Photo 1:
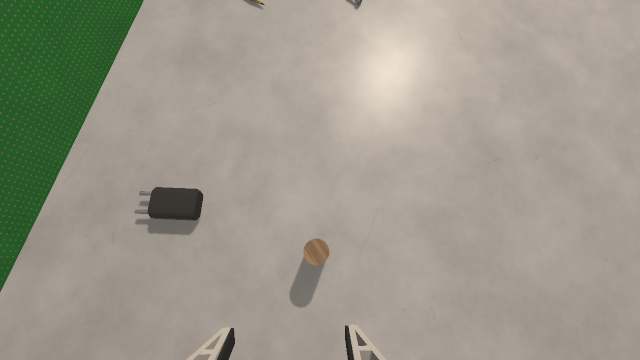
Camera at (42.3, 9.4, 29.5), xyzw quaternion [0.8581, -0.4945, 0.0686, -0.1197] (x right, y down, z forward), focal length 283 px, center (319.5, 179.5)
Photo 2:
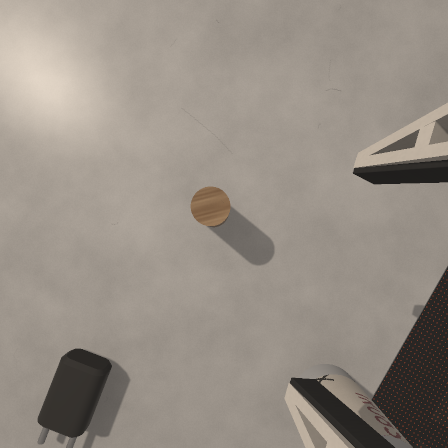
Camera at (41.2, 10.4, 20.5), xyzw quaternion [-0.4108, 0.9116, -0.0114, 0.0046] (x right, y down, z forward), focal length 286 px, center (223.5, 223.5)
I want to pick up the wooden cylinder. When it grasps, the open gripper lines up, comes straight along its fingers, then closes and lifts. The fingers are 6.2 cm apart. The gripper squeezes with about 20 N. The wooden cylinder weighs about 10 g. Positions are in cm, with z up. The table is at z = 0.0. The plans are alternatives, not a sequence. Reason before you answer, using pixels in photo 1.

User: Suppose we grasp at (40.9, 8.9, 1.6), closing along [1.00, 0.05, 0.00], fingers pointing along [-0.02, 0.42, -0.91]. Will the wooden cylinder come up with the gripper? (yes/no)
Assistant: Open fingertips: (301, 309) and (331, 247)
Their height above the table: 1.6 cm
Way in: clear.
The fingers overlap it by 1.2 cm from their tips.
They only catch its edge, so the first finger pushes it aside.
Answer: no

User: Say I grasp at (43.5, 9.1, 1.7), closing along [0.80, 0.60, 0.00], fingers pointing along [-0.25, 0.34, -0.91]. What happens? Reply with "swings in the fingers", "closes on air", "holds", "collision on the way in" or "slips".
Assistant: Open fingertips: (325, 218) and (334, 285)
Their height above the table: 1.7 cm
Way in: clear.
The fingers overlap it by 0.7 cm from their tips.
They meet a corner or a slope.
That's too steep for friction to hold.
Answer: slips

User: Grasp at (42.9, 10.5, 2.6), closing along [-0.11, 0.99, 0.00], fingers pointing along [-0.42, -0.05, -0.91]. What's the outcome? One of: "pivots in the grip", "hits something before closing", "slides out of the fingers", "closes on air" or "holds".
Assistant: Open fingertips: (282, 234) and (344, 262)
Their height above the table: 2.6 cm
Way in: clear.
The fingers overlap it by 2.0 cm from their tips.
Width at the pads: 2.2 cm
Once gripped, the pads press on it head-on.
Weight: about 10 g
Center of mass: (316, 252)
The pads can hold that.
Answer: holds
